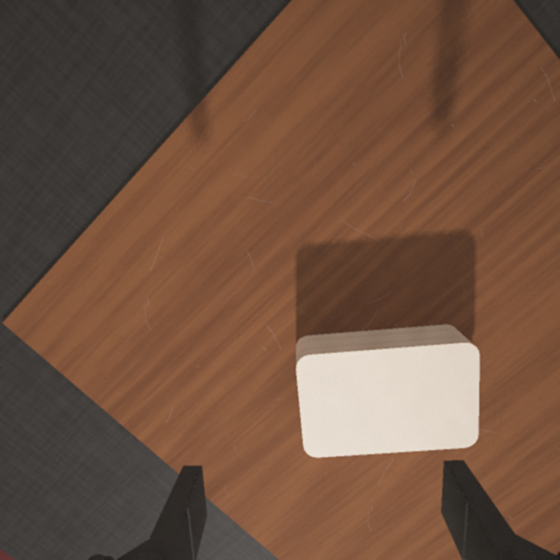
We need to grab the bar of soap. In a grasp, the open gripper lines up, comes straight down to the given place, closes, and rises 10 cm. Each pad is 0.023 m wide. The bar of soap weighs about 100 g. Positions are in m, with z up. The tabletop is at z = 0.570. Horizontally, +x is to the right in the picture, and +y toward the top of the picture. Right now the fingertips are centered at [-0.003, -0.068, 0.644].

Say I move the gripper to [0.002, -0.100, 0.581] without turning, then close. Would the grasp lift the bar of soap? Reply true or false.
false

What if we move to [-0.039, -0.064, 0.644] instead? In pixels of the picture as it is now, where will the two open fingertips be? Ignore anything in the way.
[114, 479] and [349, 474]

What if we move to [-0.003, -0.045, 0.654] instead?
[196, 456] and [458, 450]
